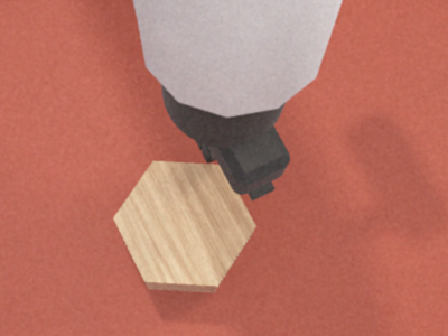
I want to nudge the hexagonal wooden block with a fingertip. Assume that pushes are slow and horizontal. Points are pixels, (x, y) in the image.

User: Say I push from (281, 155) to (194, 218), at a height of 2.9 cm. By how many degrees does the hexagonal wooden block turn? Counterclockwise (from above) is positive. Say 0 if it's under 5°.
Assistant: 0
